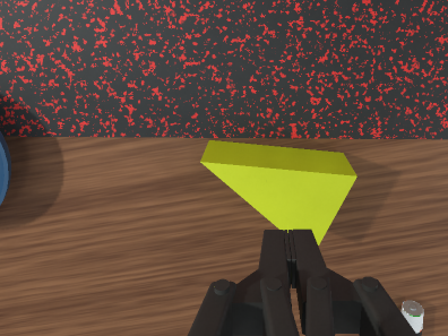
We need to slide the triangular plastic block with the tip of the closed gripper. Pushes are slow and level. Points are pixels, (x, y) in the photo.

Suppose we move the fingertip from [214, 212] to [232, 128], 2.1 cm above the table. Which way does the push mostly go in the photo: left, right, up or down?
up

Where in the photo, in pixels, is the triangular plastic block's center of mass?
[288, 185]

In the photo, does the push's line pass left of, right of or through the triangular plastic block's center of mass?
Left of it

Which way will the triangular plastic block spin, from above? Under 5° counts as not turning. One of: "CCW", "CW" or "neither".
CW
